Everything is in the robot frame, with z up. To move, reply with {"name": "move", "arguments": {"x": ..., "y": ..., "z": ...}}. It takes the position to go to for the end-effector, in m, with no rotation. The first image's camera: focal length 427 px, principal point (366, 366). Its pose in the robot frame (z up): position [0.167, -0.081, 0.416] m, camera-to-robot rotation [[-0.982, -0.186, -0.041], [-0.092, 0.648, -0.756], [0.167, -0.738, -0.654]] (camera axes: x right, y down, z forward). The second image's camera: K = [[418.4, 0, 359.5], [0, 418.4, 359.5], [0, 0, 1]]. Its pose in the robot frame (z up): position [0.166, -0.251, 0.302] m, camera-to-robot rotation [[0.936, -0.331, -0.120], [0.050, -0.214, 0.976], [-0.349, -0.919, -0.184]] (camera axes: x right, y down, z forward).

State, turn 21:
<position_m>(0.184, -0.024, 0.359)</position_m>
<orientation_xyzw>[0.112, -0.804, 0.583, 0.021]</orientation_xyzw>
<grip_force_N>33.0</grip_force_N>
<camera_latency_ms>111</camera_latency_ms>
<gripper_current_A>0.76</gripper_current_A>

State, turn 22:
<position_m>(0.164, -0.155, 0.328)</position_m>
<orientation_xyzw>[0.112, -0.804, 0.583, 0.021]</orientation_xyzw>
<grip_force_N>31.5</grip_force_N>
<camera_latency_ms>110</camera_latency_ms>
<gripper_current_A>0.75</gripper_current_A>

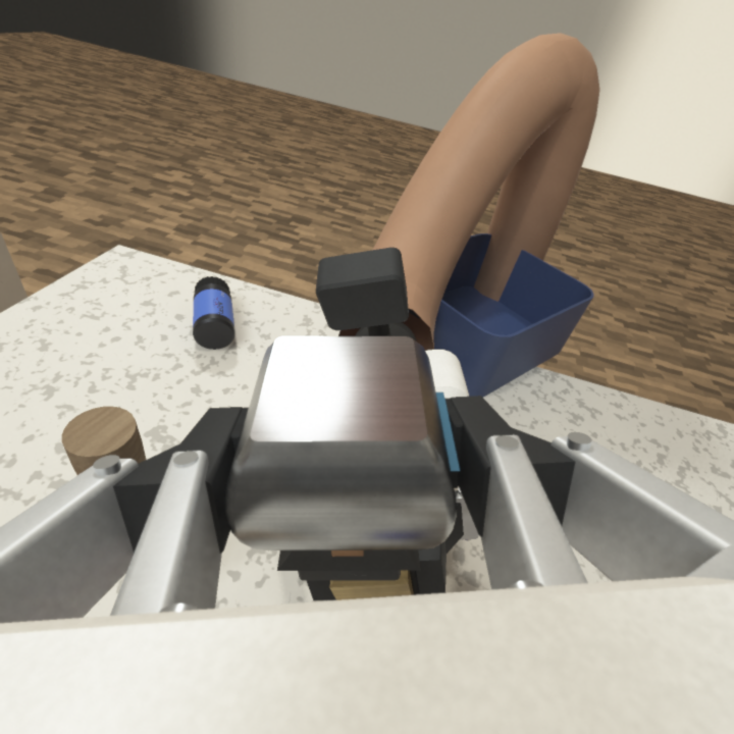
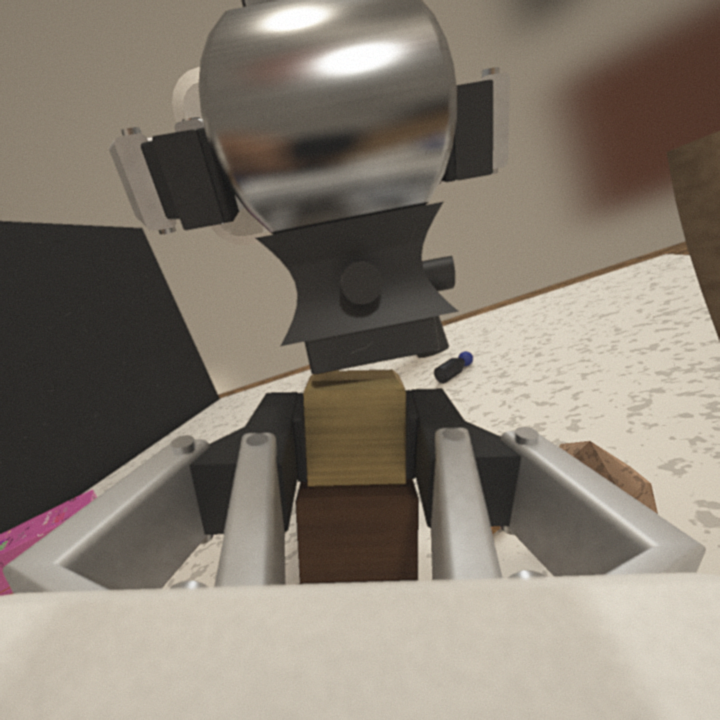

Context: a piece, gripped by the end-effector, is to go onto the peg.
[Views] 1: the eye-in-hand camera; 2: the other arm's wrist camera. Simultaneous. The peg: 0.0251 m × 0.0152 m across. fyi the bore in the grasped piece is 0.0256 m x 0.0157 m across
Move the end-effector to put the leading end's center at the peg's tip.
{"name": "move", "arguments": {"x": 0.158, "y": -0.154, "z": 0.324}}

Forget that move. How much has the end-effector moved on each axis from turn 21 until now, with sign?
(-0.020, -0.131, -0.031)

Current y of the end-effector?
-0.155
